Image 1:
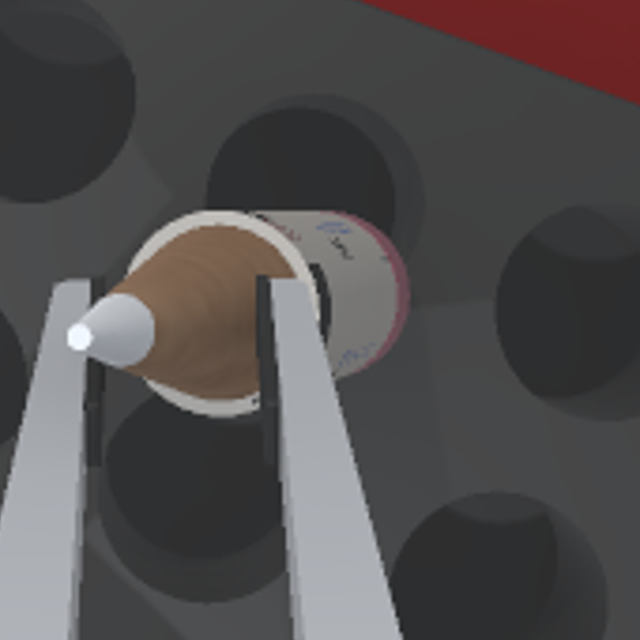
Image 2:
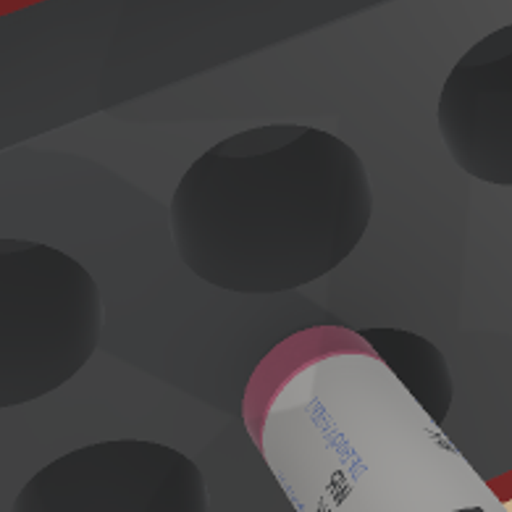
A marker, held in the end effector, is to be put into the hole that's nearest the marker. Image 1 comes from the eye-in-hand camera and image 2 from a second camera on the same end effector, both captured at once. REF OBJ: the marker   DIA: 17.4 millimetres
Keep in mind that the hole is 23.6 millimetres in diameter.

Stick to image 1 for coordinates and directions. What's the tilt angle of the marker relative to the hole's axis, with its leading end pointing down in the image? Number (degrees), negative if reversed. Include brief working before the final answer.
Leading end at (329, 293)
50 mm back along its center line: (213, 313)
If it were straight, that would be at (371, 314)
The difference has a component of 0.1 px up in the image
At about 12.0 px/mm, that's 0.1 / 12.0 = 0.0 mm
Its back end leans asin(0.0 / 50) = 0° that way
=> 0
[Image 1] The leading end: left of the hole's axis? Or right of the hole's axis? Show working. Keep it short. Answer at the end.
Leading end at (329, 293), hole at (315, 202)
Gap along the axis ≈ 3.1 mm
Pushed straight in, it lands at (327, 292)
Its miss has a component of 12.0 px right
Scale that way ≈ 9.32 px/mm
Offset = 12.0 / 9.32 = 1.3 mm
=> Right
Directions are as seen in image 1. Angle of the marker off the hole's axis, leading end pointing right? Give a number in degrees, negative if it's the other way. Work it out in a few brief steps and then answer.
Leading end at (329, 293)
50 mm back along its center line: (213, 313)
If it were straight, that would be at (371, 314)
The difference has a component of 157.0 px left
At about 11.98 px/mm, that's 157.0 / 11.98 = 13.1 mm
Its back end leans asin(13.1 / 50) = 15° that way, so its leading end points right
=> 15
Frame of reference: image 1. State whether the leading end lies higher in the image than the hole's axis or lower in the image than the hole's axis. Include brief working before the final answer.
Leading end at (329, 293), hole at (315, 202)
Gap along the axis ≈ 3.1 mm
Pushed straight in, it lands at (327, 292)
Its miss has a component of 89.7 px down in the image
Scale that way ≈ 9.33 px/mm
Offset = 89.7 / 9.33 = 9.6 mm
=> Lower
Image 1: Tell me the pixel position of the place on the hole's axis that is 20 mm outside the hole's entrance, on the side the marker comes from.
(328, 201)
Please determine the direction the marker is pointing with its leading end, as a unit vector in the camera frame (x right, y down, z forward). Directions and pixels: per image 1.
[0.27, 0.03, 0.96]
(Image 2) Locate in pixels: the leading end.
(309, 388)
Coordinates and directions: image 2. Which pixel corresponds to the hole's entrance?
(363, 403)
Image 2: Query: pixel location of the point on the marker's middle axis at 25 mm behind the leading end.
(385, 493)
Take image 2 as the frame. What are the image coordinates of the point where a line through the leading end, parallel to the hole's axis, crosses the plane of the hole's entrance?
(306, 371)
